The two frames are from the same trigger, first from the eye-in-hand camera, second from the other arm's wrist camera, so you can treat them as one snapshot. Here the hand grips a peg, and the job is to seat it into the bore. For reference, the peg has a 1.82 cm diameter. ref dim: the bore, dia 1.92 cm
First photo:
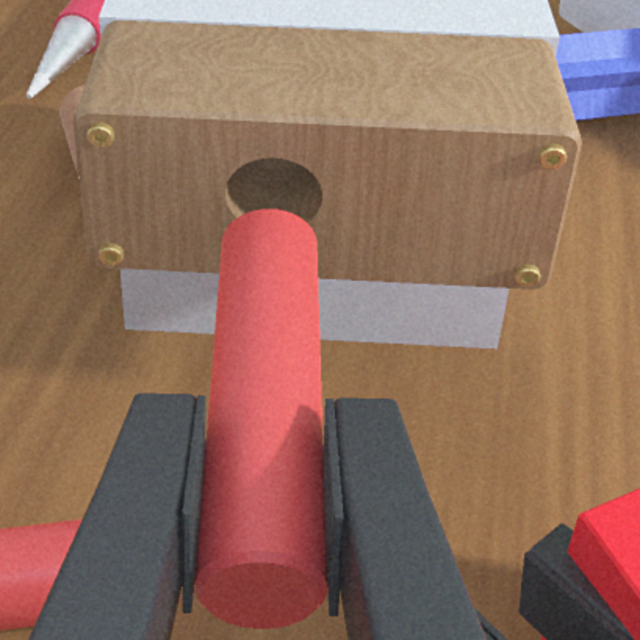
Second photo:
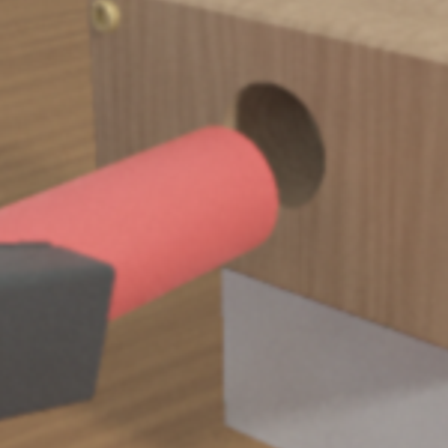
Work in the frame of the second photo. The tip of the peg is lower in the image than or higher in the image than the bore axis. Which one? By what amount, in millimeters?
Lower, 2.9 mm

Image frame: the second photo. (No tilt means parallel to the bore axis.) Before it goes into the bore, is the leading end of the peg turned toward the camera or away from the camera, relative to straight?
away

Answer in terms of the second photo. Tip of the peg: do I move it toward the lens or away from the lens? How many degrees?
Toward the lens, 2.1°

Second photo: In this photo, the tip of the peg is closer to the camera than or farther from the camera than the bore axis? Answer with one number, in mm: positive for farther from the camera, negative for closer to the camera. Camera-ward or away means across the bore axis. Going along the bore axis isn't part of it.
2.1

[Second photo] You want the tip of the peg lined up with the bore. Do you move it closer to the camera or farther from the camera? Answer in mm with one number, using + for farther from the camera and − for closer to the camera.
-2.1
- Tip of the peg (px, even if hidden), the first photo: (269, 241)
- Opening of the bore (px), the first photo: (273, 195)
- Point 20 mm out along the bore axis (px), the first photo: (268, 270)
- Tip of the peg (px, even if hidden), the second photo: (230, 187)
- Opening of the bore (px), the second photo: (273, 146)
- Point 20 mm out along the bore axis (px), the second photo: (177, 186)
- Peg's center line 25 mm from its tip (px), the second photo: (105, 243)
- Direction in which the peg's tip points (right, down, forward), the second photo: [0.61, -0.29, 0.73]
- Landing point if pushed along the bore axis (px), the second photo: (271, 169)
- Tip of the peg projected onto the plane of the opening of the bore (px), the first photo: (271, 209)
